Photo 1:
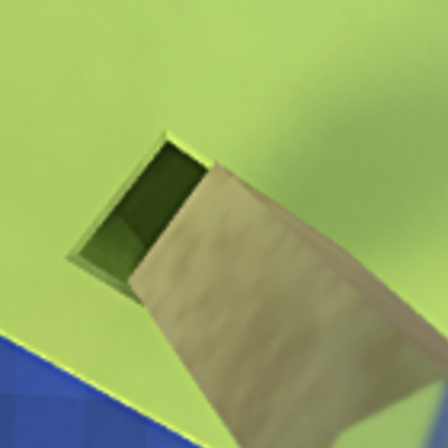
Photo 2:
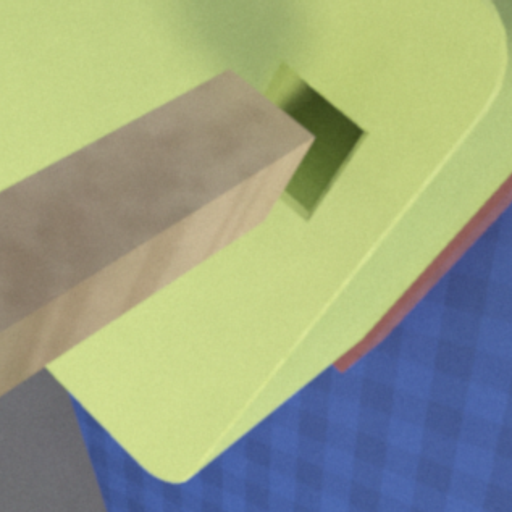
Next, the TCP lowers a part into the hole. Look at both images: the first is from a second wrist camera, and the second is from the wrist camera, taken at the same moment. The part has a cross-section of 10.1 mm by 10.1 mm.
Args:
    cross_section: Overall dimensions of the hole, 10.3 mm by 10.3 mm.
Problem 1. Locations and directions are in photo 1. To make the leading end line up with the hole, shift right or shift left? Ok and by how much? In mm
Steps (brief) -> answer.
Leading end at (238, 262), hole at (192, 244)
Gap along the axis ≈ 6.0 mm
Pushed straight in, it lands at (220, 243)
Its miss has a component of 27.9 px right
Scale that way ≈ 14.95 px/mm
Offset = 27.9 / 14.95 = 1.9 mm
So: 1.9 mm left
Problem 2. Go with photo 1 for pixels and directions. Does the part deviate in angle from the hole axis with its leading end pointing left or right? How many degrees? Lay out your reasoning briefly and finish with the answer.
Leading end at (238, 262)
30 mm back along its center line: (356, 392)
If it were straight, that would be at (356, 392)
The difference has a component of 0.0 px right
At about 18.68 px/mm, that's 0.0 / 18.68 = 0.0 mm
Its rear end leans asin(0.0 / 30) = 0° that way
So: 0°
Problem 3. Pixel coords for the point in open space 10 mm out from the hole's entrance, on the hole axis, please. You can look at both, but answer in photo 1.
(221, 278)
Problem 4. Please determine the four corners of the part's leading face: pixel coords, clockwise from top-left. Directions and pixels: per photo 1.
(216, 171), (333, 249), (259, 349), (138, 277)
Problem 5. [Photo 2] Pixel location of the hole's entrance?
(292, 141)
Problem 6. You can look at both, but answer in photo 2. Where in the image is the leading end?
(251, 145)
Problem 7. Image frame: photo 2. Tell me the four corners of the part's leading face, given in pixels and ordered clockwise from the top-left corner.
(235, 74), (311, 135), (266, 211), (198, 153)
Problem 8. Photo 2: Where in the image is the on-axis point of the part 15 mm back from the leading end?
(144, 209)
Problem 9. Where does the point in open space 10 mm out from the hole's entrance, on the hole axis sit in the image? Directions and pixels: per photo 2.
(227, 181)
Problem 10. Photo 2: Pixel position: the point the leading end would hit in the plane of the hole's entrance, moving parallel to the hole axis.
(290, 122)
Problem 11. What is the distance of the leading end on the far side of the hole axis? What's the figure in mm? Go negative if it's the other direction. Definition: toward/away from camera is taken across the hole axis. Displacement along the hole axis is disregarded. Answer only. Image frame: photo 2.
-0.8
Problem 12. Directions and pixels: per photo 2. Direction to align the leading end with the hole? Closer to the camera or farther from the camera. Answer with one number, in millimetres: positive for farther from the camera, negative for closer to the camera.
+0.8
